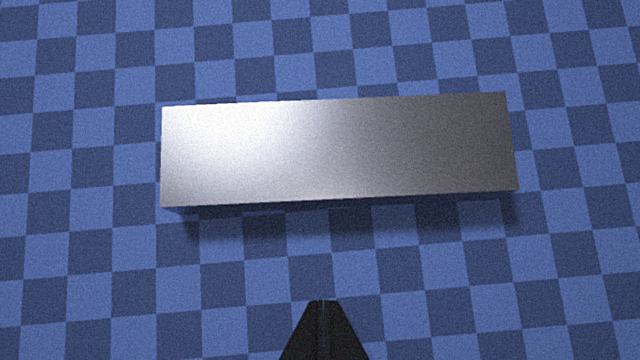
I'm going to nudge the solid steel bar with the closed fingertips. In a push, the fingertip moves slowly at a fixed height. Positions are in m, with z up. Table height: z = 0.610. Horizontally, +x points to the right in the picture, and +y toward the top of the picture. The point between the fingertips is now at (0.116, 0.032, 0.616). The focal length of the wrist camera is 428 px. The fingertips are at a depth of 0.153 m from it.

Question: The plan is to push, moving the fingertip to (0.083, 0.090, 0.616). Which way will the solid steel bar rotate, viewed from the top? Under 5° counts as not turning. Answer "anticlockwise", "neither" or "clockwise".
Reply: clockwise
